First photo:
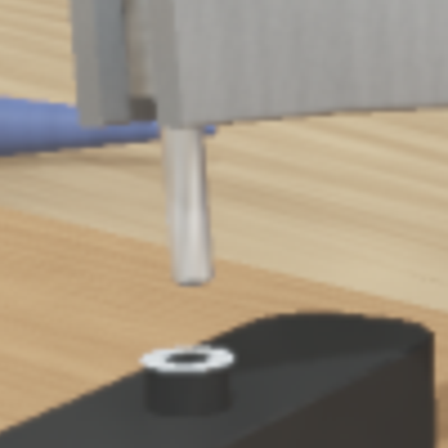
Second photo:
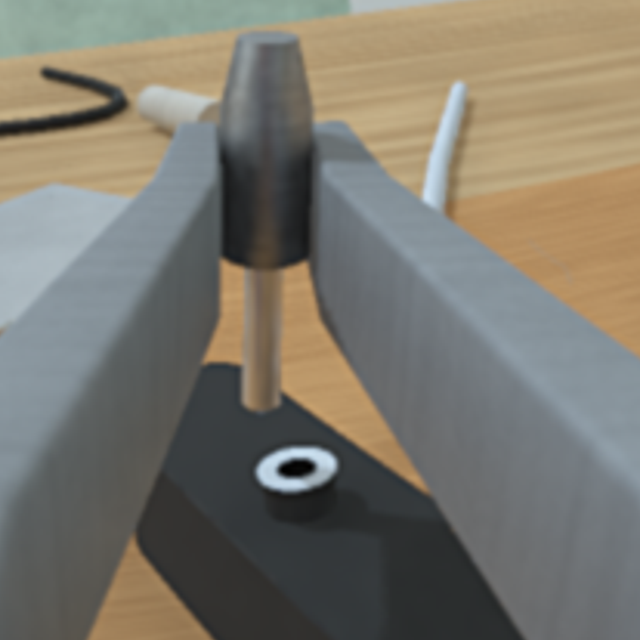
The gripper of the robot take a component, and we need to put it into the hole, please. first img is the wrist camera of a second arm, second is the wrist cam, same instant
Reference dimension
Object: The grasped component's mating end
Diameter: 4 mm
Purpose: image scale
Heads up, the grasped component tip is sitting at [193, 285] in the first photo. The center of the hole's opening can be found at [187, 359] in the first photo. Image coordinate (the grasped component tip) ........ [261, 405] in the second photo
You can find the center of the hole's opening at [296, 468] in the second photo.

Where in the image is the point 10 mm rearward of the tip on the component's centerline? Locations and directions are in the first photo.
[185, 178]
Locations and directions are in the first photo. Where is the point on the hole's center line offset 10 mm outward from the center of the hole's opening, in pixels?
[184, 255]
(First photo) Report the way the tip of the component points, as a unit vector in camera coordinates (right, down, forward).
[0.05, 0.99, 0.13]
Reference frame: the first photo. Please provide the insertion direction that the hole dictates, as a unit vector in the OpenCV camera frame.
[-0.02, 0.97, 0.25]
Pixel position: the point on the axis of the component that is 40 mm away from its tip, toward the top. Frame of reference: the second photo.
[267, 38]
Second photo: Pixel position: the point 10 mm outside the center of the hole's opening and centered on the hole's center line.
[287, 389]
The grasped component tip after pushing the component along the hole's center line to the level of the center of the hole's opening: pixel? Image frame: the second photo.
[269, 467]
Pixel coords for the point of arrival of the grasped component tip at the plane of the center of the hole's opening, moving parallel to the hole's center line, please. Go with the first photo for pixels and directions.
[196, 366]
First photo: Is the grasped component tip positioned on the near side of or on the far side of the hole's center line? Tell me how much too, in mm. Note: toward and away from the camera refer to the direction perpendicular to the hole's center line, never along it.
near side, 3.0 mm
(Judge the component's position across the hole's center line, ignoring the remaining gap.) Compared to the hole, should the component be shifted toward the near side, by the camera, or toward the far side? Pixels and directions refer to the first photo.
Toward the far side, 3.0 mm.
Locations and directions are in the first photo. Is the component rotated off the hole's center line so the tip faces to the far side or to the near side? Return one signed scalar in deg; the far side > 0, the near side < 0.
-7
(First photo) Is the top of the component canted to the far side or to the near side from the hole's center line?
far side
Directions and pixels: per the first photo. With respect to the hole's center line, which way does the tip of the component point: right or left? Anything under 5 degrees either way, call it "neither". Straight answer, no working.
neither
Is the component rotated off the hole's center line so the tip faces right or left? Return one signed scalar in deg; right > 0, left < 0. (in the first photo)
2
